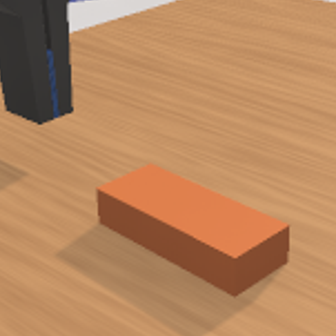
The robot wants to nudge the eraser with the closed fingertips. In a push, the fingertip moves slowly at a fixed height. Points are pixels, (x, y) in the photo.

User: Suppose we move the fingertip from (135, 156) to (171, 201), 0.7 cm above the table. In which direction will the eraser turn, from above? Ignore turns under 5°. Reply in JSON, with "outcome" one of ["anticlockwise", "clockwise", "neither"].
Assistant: {"outcome": "neither"}
